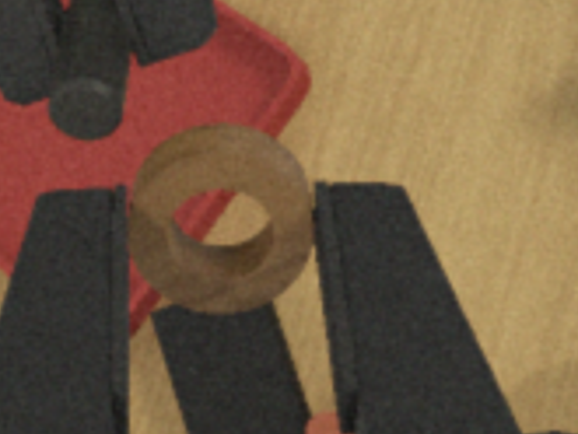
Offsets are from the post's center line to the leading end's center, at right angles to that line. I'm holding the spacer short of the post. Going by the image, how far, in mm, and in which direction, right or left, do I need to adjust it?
12.3 mm, left

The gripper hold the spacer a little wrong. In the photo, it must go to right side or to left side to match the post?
Left side

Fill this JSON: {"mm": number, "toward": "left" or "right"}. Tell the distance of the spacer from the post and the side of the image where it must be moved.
{"mm": 12.3, "toward": "left"}

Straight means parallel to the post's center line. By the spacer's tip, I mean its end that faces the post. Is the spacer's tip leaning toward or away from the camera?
It's leaning away from the camera.

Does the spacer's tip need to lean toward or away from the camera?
It needs to lean toward the camera.

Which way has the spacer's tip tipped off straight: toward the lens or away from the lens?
Away from the lens, by 8.9°.

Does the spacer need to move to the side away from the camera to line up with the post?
Yes

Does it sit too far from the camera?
No.
